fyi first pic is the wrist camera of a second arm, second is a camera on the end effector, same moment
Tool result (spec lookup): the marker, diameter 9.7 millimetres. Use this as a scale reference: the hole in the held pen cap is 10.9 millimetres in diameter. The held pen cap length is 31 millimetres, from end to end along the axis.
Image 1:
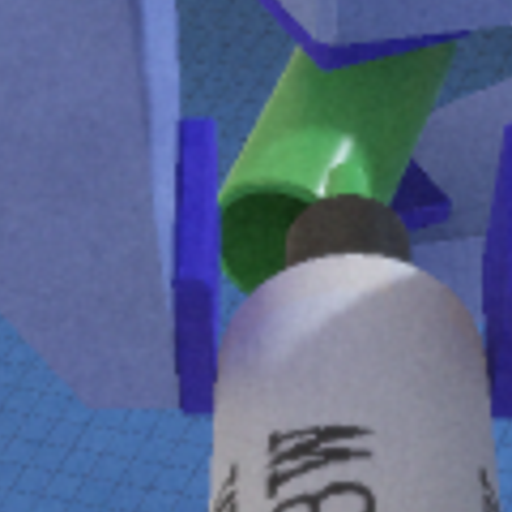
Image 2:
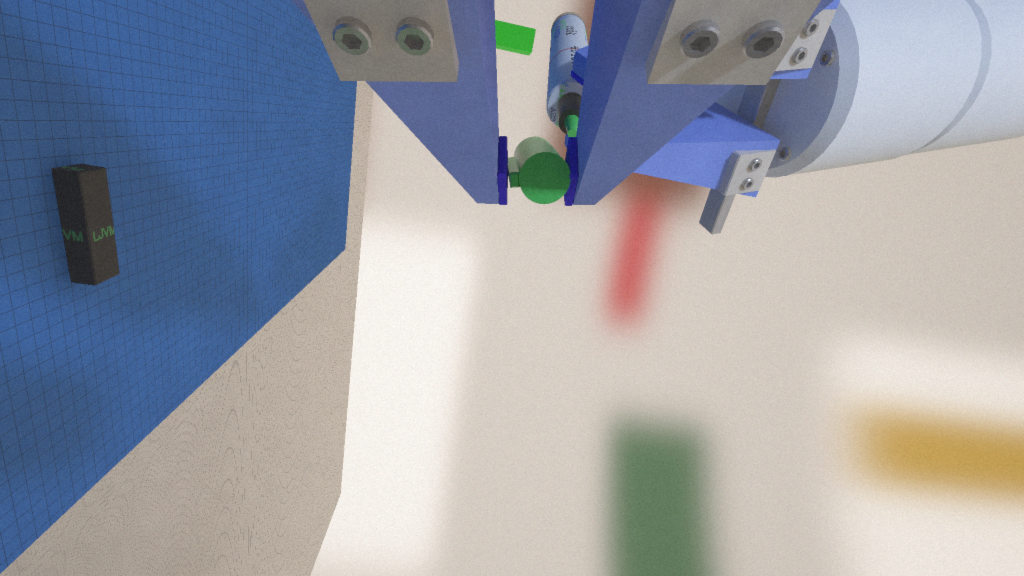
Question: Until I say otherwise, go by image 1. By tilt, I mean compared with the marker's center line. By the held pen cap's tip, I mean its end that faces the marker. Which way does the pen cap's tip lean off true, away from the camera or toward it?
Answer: Away
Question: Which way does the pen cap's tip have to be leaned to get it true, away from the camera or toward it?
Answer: Toward
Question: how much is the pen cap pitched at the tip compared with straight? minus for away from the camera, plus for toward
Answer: -6.2°
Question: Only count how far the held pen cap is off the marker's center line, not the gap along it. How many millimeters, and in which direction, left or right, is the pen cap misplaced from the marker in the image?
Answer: 5.0 mm, left
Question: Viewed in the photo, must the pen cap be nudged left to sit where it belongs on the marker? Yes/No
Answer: No
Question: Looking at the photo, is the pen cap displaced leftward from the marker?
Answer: Yes
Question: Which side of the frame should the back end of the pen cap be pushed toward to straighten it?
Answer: Left
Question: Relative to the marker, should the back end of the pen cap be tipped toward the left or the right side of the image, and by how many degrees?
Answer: Toward the left side, 17.3 degrees
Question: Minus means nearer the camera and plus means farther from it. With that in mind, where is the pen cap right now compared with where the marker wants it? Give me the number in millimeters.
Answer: +11.2 mm
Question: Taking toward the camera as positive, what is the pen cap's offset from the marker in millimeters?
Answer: -11.2 mm
